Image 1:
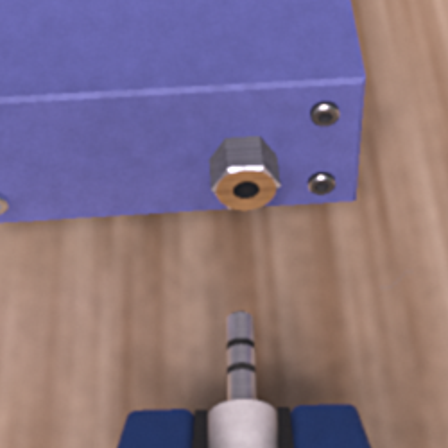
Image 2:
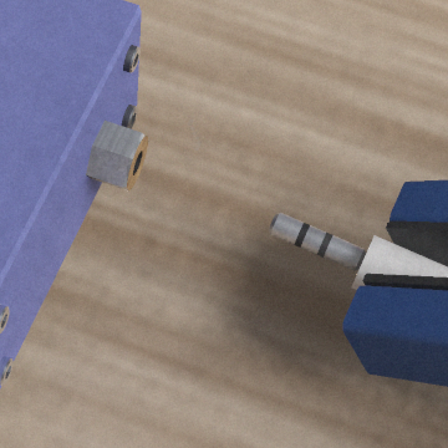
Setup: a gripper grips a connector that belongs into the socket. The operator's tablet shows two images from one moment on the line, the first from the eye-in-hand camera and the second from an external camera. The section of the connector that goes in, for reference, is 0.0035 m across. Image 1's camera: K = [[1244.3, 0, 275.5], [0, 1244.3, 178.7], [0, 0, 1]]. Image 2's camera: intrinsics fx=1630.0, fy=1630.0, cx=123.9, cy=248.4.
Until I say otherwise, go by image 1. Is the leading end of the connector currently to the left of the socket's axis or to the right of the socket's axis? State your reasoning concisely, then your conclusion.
Tip at (239, 315), socket at (246, 189)
Gap along the axis ≈ 21.6 mm
Pushed straight in, it lands at (229, 190)
Its miss has a component of 16.5 px to the left
Scale that way ≈ 7.2 px/mm
Offset = 16.5 / 7.2 = 2.3 mm
Final answer: Left
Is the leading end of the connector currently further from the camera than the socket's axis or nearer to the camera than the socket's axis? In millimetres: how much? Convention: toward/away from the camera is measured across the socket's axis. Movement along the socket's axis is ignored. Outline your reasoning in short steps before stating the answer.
Image 1: tip at (239, 315), socket at (246, 189)
Image 2: tip at (272, 222), socket at (137, 163)
Let g be the gap along the axis, d the offset away from image 1's camera, and s the offset to the right in image 1
s ≈ -2.3 mm
In image 1 it looks 15.9 mm out along the axis: 0.74 g + 0.67 d + 0.01 s = 15.9
In image 2 it looks 20.9 mm out along the axis: 0.98 g + 0.16 d + 0.1 s = 20.9
Solving: g = 21.6 mm, d = -0.1 mm
Final answer: Nearer, 0.1 mm
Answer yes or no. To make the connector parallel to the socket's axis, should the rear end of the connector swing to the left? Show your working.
Tip at (239, 315)
10 mm back along its center line: (241, 385)
If it were straight, that would be at (245, 382)
The difference has a component of 4.1 px to the left
At about 8.2 px/mm, that's 4.1 / 8.2 = 0.5 mm
Its rear end leans asin(0.5 / 10) = 3° that way, so its tip points to the right
Final answer: No
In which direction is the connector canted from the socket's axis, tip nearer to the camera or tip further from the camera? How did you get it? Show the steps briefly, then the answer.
Tip at (239, 315)
10 mm back along its center line: (241, 385)
If it were straight, that would be at (245, 382)
The difference has a component of 3.7 px further from the camera
At about 4.56 px/mm, that's 3.7 / 4.56 = 0.8 mm
Its rear end leans asin(0.8 / 10) = 5° that way, so its tip points nearer to the camera
Final answer: Nearer
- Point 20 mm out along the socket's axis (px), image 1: (257, 305)
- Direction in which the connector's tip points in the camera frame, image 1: [-0.04, -0.79, 0.61]
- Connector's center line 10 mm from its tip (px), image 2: (336, 250)
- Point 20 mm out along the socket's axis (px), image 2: (266, 206)
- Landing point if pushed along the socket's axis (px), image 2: (131, 174)
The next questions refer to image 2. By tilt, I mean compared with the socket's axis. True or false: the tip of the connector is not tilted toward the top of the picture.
False
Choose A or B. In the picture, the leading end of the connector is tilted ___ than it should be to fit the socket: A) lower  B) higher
B
